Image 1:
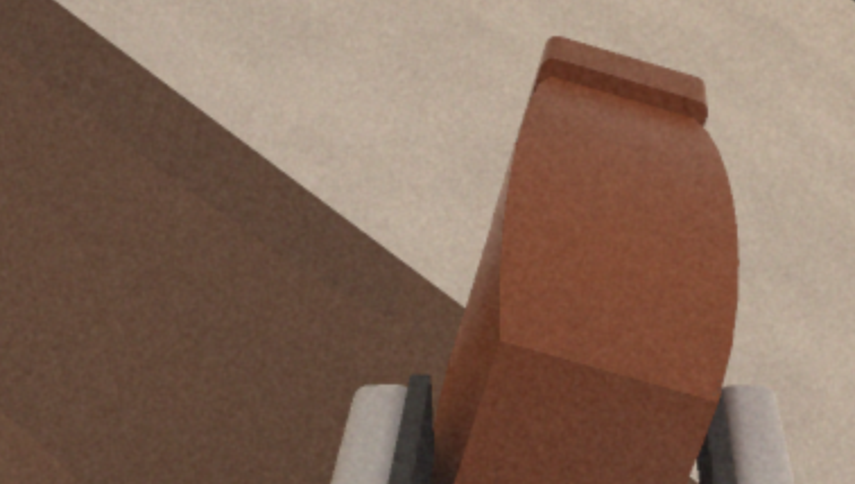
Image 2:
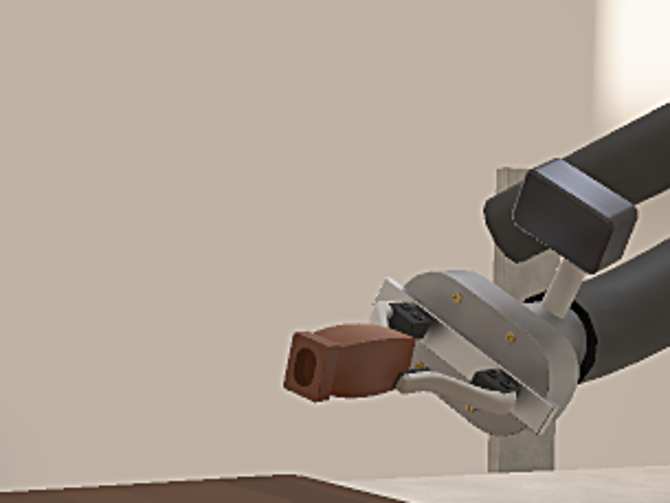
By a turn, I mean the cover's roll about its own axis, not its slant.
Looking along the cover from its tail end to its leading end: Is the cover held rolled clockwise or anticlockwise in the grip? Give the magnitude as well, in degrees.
17° clockwise

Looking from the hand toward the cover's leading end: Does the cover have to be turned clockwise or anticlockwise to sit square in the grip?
Anticlockwise
